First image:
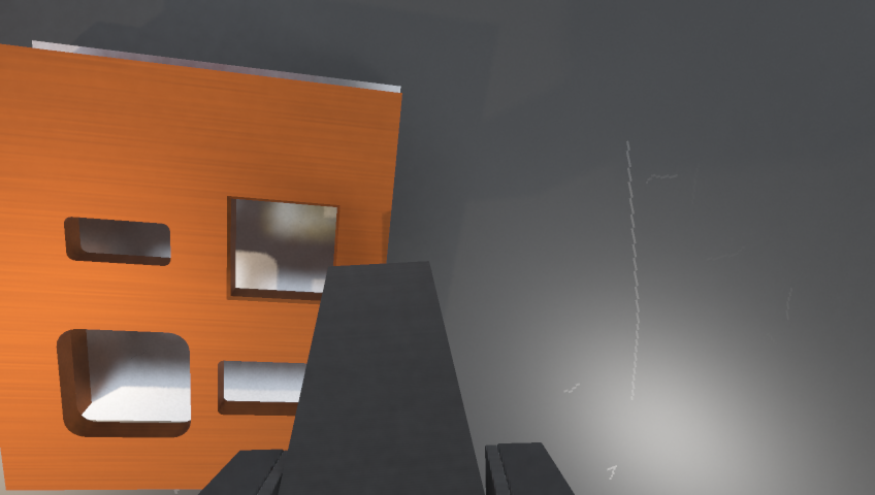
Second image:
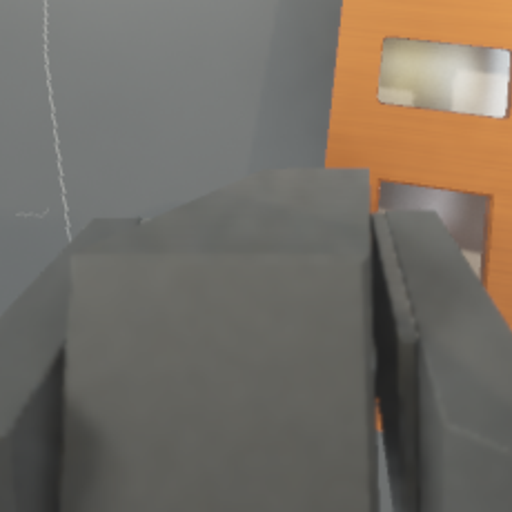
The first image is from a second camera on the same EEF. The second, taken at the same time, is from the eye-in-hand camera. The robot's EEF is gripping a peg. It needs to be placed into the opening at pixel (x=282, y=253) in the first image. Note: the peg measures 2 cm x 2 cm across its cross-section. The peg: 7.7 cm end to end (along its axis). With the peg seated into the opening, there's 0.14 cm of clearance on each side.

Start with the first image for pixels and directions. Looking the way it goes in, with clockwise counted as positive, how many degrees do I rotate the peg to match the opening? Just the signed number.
+8
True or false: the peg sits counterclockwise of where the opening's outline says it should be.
True.
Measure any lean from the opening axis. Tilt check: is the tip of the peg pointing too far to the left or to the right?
right
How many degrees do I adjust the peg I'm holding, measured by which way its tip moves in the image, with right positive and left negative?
-2°
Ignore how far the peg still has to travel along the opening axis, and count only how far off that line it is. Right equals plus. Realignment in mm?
-22.4 mm
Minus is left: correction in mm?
-22.4 mm
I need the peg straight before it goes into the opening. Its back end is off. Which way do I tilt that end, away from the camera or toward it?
Toward the camera.
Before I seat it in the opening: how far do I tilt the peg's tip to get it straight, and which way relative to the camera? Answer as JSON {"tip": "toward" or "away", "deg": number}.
{"tip": "away", "deg": 6}
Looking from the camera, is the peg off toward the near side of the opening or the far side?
Far side
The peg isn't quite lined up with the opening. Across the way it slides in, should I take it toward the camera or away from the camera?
toward
